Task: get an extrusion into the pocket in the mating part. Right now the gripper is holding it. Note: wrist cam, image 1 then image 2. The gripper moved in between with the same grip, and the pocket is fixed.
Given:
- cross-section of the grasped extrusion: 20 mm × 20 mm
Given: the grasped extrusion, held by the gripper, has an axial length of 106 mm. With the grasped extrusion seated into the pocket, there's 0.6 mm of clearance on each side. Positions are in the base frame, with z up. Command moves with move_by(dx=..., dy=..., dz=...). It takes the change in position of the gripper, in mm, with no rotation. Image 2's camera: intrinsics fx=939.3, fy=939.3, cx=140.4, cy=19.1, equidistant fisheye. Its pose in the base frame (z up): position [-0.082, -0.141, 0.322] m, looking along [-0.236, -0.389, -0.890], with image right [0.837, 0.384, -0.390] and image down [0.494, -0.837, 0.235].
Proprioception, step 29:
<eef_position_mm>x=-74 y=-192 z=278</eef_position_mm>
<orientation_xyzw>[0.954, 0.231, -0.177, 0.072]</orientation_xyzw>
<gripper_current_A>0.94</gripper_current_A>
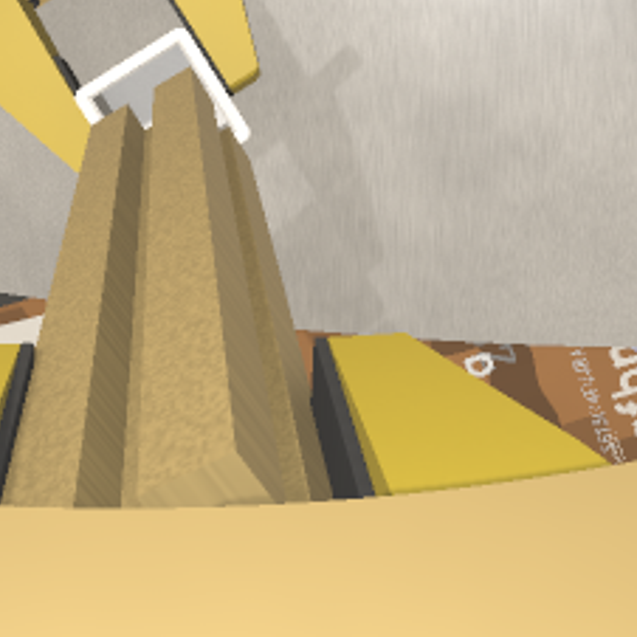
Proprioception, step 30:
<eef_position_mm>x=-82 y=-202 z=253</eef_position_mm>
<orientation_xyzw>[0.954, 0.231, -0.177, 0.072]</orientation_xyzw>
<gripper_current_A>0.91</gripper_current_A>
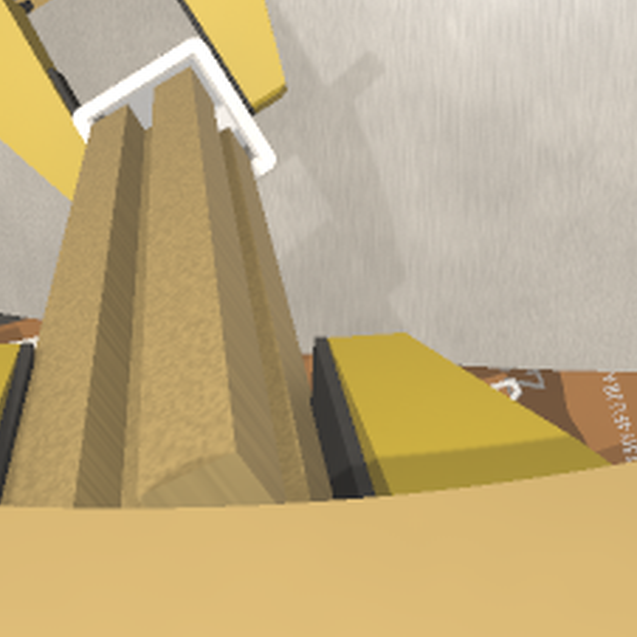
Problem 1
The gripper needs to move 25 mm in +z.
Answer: move_by(dx=0, dy=0, dz=25)
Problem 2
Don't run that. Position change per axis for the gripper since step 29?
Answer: x=-8 y=-10 z=-25
